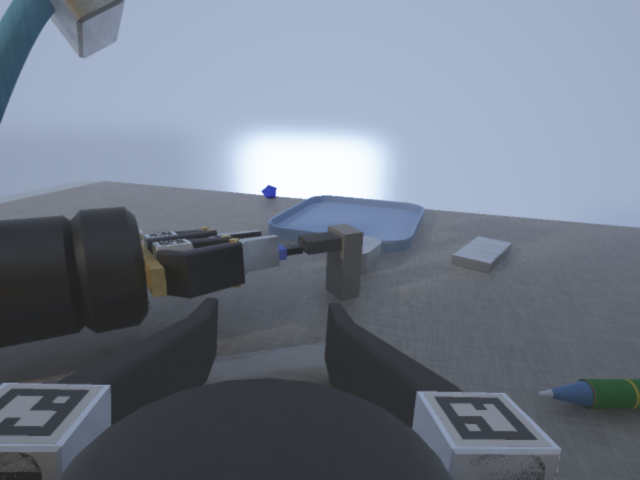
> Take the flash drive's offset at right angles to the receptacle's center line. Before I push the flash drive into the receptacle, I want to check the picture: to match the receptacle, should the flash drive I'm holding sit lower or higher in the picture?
higher
